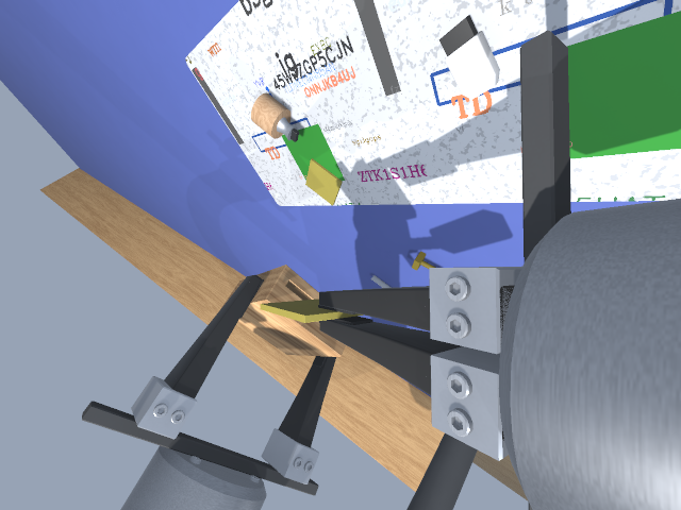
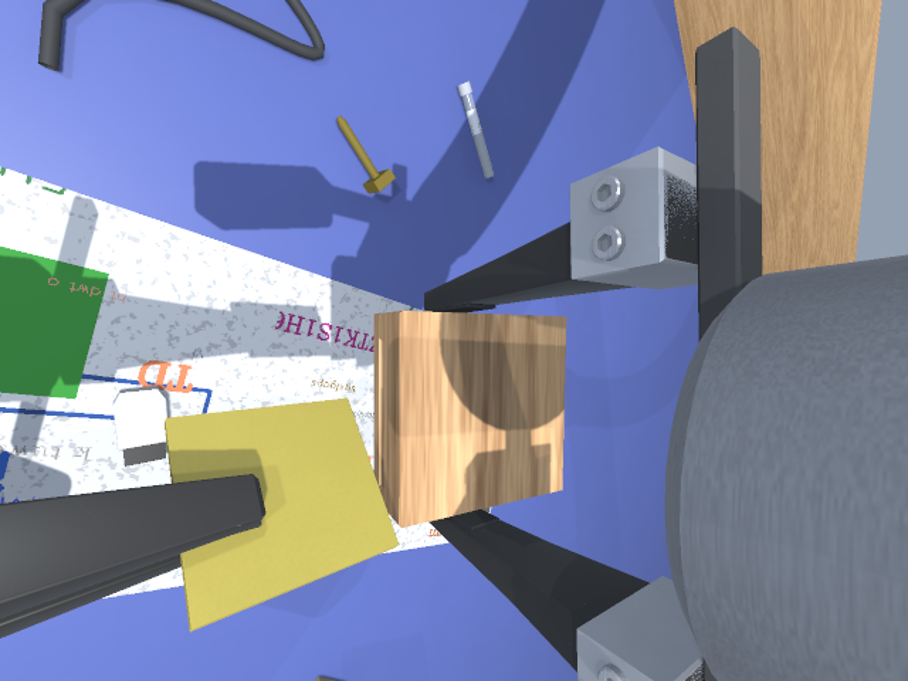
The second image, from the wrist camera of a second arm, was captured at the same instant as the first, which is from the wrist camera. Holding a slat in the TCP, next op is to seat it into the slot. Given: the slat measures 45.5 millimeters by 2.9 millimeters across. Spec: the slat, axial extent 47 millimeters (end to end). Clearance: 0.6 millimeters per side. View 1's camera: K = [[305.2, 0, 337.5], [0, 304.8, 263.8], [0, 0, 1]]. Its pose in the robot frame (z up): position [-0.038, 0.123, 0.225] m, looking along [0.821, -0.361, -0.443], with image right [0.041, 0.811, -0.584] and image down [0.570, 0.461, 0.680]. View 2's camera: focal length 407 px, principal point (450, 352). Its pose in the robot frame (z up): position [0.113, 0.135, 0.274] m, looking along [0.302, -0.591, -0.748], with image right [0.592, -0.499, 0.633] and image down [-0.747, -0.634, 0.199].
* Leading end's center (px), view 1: (300, 303)
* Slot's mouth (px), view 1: (316, 306)
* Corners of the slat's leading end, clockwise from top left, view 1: (260, 303), (335, 297), (335, 302), (260, 309)
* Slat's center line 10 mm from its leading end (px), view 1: (309, 304)
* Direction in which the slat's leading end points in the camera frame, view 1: [-0.56, 0.01, 0.83]
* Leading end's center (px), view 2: (369, 467)
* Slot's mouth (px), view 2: (381, 414)
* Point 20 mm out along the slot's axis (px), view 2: (315, 420)
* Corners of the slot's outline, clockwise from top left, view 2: (379, 339), (383, 340), (383, 489), (379, 485)
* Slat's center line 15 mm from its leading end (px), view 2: (320, 479)
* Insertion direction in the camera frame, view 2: [0.88, -0.02, 0.48]
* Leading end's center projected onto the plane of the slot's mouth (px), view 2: (389, 464)
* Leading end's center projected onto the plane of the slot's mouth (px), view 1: (294, 304)
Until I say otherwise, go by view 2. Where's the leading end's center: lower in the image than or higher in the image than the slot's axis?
Lower
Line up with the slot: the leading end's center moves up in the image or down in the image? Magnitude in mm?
Up, 15.1 mm
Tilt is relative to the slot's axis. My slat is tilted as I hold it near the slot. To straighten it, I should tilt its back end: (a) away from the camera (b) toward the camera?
a
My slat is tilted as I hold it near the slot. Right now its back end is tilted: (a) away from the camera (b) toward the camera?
b
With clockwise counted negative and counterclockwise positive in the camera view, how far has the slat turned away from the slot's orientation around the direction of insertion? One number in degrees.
+39°
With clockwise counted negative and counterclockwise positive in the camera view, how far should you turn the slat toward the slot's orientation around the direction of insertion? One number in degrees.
-39°
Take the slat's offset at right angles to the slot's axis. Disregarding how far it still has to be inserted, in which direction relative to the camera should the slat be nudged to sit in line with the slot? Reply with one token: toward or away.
away
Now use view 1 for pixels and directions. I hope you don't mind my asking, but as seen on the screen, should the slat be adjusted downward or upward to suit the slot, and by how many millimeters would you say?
Downward, 3.3 mm
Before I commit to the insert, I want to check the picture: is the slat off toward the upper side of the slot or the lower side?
It's off toward the upper side in the picture.
